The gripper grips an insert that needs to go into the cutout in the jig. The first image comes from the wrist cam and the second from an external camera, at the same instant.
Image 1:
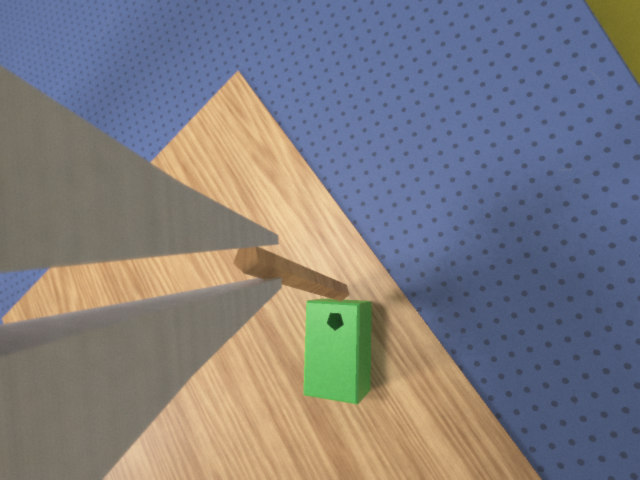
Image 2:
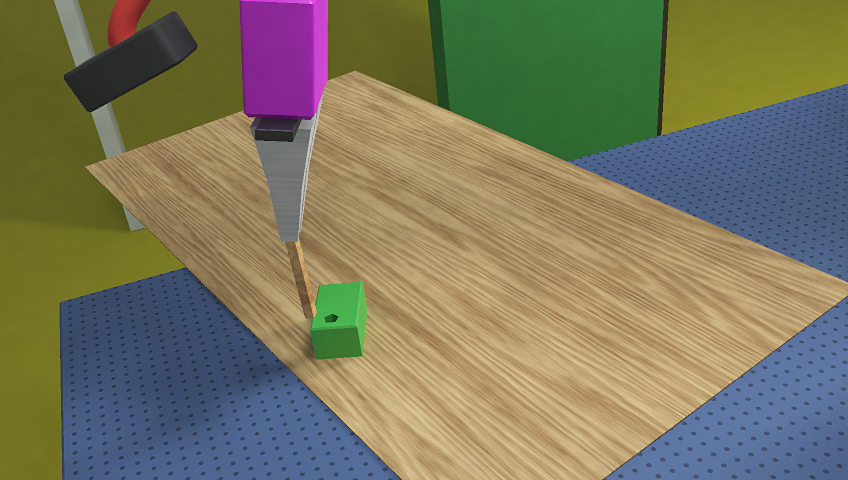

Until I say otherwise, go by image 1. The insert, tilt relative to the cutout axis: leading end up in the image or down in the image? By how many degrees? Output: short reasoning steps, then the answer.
Leading end at [341, 292]
50 mm back along its center line: [297, 276]
If it were straight, that would be at [296, 296]
The difference has a component of 19.7 px up in the image
At about 2.67 px/mm, that's 19.7 / 2.67 = 7.4 mm
Its rear end leans asin(7.4 / 50) = 9° that way, so its leading end points down in the image
=> Down, 9°
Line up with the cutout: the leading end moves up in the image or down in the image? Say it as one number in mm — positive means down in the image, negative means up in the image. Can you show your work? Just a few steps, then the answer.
Leading end at [341, 292], cutout at [335, 321]
Gap along the axis ≈ 17.5 mm
Pushed straight in, it lands at [352, 291]
Its miss has a component of 25.9 px up in the image
Scale that way ≈ 1.85 px/mm
Offset = 25.9 / 1.85 = 14.0 mm
=> +14.0
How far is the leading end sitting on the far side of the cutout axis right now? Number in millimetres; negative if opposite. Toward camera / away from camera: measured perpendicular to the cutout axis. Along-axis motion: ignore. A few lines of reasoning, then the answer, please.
Image 1: leading end at [341, 292], cutout at [335, 321]
Image 2: leading end at [310, 314], cutout at [331, 318]
Let g be the gap along the axis, d the offset away from image 1's camera, and s the offset downward in image 1
s ≈ -14.0 mm
In image 1 it looks -7.2 mm out along the axis: 0.37 g + 0.93 d + 0.09 s = -7.2
In image 2 it looks 5.6 mm out along the axis: 0.81 g + 0.02 d + 0.59 s = 5.6
Solving: g = 17.4 mm, d = -13.3 mm
=> -13.3
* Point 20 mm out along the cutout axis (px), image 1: [321, 325]
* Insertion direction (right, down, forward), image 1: [0.37, 0.11, 0.92]
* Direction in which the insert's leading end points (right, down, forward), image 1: [0.37, 0.26, 0.89]
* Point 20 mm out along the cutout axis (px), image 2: [326, 294]
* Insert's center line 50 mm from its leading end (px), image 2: [295, 257]
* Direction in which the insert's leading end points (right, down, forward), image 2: [0.09, 0.75, 0.65]
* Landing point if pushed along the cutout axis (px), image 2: [314, 335]
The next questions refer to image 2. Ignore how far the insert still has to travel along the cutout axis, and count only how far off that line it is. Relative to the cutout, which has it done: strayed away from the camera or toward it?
toward
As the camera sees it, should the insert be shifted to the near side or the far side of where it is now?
the far side
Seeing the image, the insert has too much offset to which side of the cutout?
The left
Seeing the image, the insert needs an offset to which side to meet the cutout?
The right
